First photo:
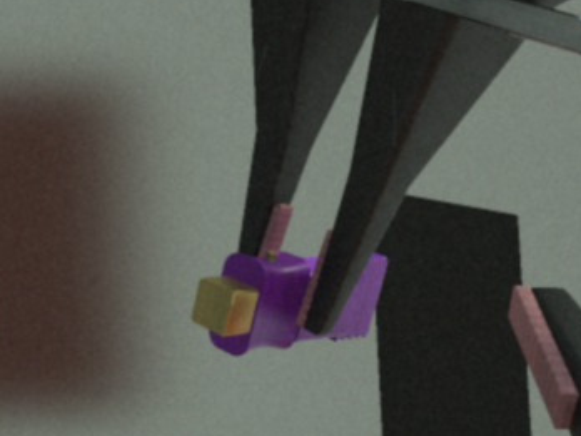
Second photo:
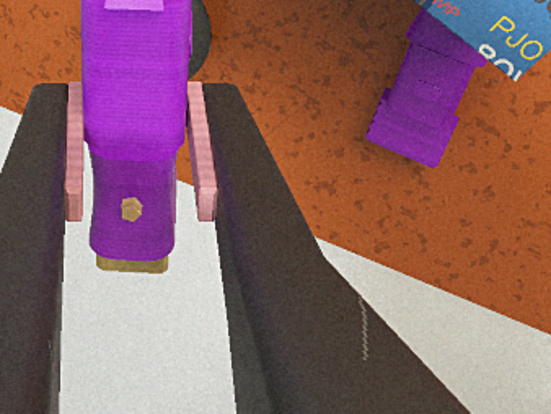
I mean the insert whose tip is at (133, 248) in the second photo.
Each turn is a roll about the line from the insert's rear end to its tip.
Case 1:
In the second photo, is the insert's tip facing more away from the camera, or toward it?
Away
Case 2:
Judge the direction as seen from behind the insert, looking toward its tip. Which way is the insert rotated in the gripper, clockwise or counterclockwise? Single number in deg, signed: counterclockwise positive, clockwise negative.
-4.9
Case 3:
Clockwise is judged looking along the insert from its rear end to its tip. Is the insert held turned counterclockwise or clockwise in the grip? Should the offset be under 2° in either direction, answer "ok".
Clockwise
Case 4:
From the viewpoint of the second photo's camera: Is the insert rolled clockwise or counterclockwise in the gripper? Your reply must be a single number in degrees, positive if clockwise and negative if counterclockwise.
4.9
